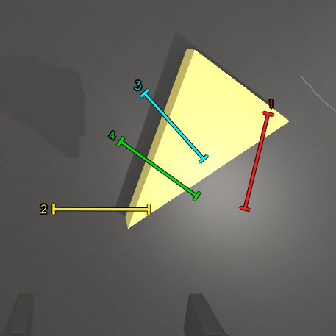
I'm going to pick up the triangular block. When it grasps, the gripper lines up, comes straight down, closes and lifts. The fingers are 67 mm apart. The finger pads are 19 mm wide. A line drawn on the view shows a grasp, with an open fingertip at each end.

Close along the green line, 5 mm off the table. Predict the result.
It's held firmly, and lifts cleanly.
